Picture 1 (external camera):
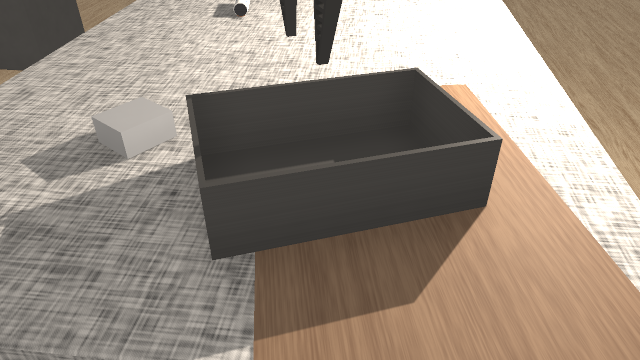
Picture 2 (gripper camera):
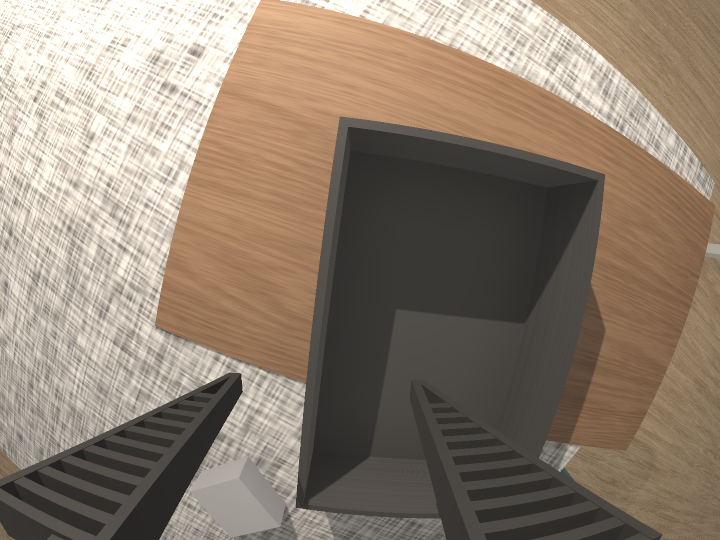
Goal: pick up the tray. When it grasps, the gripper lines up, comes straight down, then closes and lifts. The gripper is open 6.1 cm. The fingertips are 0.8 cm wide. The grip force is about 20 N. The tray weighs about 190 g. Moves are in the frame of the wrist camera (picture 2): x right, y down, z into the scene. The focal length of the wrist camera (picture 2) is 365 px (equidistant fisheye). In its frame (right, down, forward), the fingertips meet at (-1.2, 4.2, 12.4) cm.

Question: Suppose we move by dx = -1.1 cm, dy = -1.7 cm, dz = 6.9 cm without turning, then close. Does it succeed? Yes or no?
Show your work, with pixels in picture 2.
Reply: Open fingertips: (260, 313) and (372, 317)
Their height above the table: 1.6 cm
Way in: clear.
The fingers overlap it by 4.0 cm from their tips.
Width at the pads: 0.5 cm
Once gripped, the pads press on it head-on.
Weight: about 190 g
Center of mass: (436, 337), 6.2 cm horizontally from the middle of where it's gripped
The pads can hold that.
Answer: Yes

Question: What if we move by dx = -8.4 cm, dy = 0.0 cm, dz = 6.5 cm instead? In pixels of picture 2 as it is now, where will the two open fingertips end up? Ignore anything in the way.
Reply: (146, 338) and (239, 347)

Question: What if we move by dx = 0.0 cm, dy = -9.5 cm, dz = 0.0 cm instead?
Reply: (244, 124) and (409, 124)

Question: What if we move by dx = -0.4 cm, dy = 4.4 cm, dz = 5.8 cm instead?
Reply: (272, 427) and (385, 431)

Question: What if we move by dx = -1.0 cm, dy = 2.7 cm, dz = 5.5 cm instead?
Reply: (258, 399) and (375, 405)
